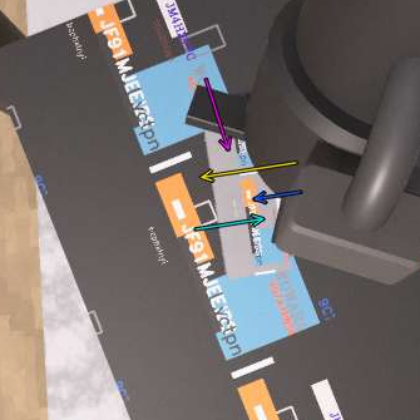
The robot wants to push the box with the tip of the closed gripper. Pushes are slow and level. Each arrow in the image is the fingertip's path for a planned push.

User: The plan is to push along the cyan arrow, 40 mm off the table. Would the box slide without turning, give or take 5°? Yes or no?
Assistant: No
